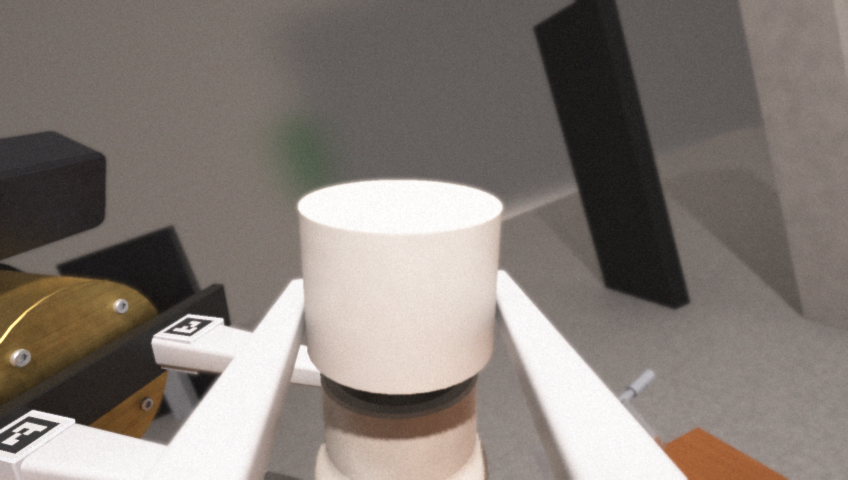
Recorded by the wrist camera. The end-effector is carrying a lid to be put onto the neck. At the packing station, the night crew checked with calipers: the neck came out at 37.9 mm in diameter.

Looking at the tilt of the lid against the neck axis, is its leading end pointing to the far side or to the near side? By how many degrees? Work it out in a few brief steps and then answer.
Leading end at x=400, y=340
30 mm back along its center line: x=400, y=211
If it were straight, that would be at x=397, y=211
The difference has a component of 0.6 px to the far side
At about 1.4 px/mm, that's 0.6 / 1.4 = 0.4 mm
Its tail end leans asin(0.4 / 30) = 1° that way, so its leading end points to the near side
Answer: Near side, 1°
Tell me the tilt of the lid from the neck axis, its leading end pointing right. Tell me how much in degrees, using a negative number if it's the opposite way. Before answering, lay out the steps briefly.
Leading end at x=400, y=340
30 mm back along its center line: x=400, y=211
If it were straight, that would be at x=397, y=211
The difference has a component of 3.1 px right
At about 4.89 px/mm, that's 3.1 / 4.89 = 0.6 mm
Its tail end leans asin(0.6 / 30) = 1° that way, so its leading end points left
Answer: -1
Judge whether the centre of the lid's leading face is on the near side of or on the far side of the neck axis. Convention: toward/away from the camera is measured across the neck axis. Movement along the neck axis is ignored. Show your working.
Leading end at x=400, y=340, neck at x=399, y=365
Gap along the axis ≈ 10.7 mm
Pushed straight on, it lands at x=401, y=381
Its miss has a component of 16.1 px to the near side
Scale that way ≈ 2.42 px/mm
Offset = 16.1 / 2.42 = 6.7 mm
Answer: Near side
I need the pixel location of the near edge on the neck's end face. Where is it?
x=400, y=413
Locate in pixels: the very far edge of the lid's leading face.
x=399, y=301
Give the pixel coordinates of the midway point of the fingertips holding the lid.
x=399, y=283
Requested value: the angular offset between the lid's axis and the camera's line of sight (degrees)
61°
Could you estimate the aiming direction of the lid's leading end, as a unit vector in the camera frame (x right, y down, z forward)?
[-0.01, 0.95, 0.32]
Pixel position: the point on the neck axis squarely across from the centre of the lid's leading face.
x=398, y=326
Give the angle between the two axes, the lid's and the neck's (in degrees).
1°
